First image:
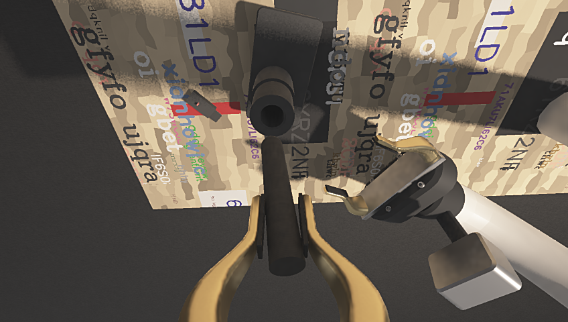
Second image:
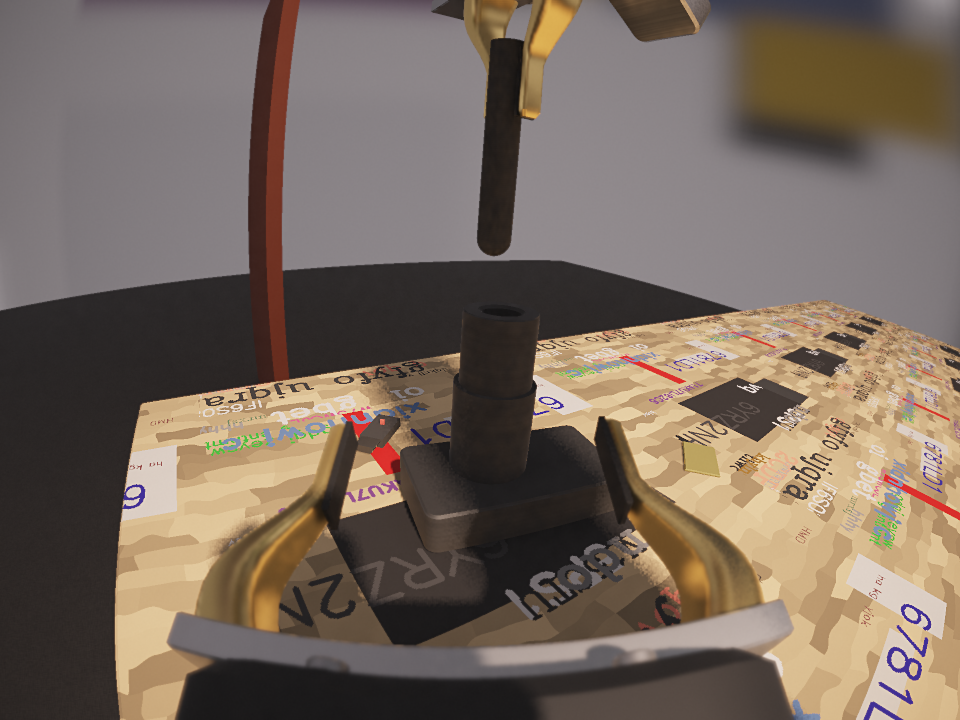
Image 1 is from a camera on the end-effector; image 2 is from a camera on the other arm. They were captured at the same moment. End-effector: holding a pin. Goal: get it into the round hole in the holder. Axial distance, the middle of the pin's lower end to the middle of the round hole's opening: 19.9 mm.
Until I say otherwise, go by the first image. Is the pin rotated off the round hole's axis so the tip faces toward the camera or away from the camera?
toward
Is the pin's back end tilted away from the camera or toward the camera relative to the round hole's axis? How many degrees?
3° away
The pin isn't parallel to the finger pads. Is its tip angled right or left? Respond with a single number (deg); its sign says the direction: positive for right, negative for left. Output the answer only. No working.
-5
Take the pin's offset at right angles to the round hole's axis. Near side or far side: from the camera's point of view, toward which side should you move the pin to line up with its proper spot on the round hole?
Near side
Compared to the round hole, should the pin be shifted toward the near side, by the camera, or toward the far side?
Toward the near side, 5.6 mm.
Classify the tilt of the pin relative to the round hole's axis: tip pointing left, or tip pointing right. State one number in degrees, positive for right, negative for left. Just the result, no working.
-6
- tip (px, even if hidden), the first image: (271, 140)
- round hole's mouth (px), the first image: (272, 117)
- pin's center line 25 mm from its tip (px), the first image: (274, 169)
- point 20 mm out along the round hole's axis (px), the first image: (271, 132)
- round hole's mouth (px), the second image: (501, 310)
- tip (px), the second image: (492, 255)
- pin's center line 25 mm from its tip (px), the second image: (498, 183)
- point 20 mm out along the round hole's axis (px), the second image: (506, 255)
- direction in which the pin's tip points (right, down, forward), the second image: [-0.07, 0.89, 0.45]
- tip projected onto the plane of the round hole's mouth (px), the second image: (488, 311)
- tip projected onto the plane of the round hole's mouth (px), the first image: (271, 125)
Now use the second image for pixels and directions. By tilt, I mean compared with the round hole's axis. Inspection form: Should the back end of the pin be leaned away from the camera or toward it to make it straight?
The back end should be leaned 6° away from the camera.
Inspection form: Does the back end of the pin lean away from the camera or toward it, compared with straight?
The back end leans 6° toward the camera.
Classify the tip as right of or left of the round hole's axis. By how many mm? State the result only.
4.8 mm left
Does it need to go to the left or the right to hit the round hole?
right
